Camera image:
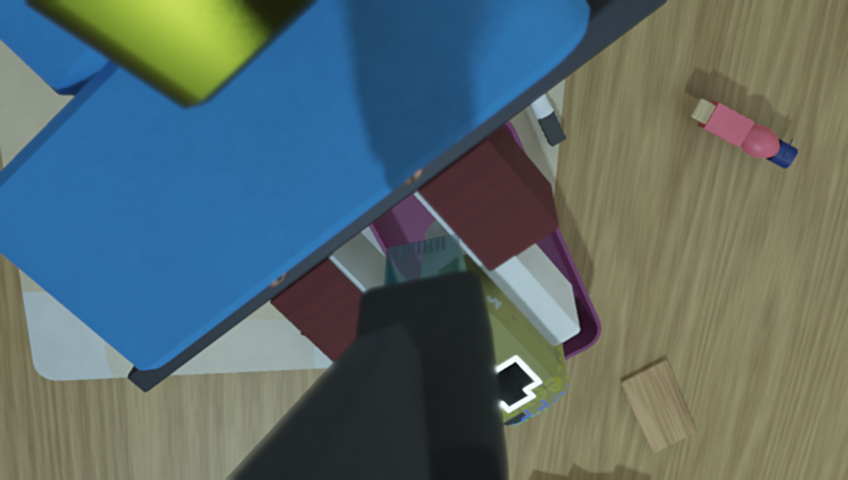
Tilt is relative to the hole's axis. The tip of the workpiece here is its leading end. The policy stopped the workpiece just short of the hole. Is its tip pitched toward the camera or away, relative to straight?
Its tip is pitched toward the camera.
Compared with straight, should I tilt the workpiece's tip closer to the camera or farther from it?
Farther from the camera.
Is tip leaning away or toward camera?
toward
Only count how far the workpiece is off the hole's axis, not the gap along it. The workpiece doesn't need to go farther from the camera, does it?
Yes, it does.
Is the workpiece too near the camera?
Yes
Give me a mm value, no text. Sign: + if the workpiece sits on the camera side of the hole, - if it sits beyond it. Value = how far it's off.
41
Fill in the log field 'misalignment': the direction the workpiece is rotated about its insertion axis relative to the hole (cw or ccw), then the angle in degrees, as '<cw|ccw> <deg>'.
cw 27
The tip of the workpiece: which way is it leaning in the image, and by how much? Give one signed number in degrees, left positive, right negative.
3°
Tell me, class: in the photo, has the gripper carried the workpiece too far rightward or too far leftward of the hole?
It has carried it too far leftward.
